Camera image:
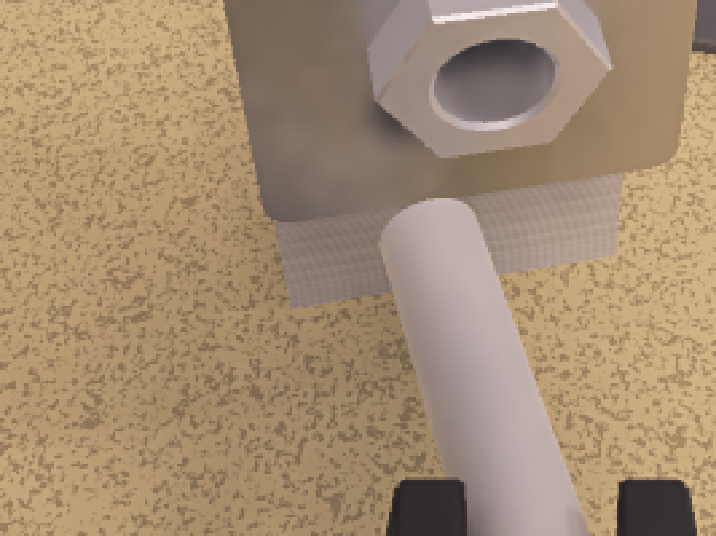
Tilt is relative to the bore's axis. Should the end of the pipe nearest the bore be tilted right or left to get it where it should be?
right

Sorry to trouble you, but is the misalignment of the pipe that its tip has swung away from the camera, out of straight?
Yes

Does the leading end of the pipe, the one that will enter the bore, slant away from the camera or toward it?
away

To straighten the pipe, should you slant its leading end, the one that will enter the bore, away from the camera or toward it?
toward

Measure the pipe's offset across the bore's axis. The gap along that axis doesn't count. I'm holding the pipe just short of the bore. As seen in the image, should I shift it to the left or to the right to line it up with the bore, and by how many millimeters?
To the right, 10 mm

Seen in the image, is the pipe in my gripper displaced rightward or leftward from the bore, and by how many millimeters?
Leftward, 10 mm

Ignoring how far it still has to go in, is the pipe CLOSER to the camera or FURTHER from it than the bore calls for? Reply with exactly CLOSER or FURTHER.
FURTHER
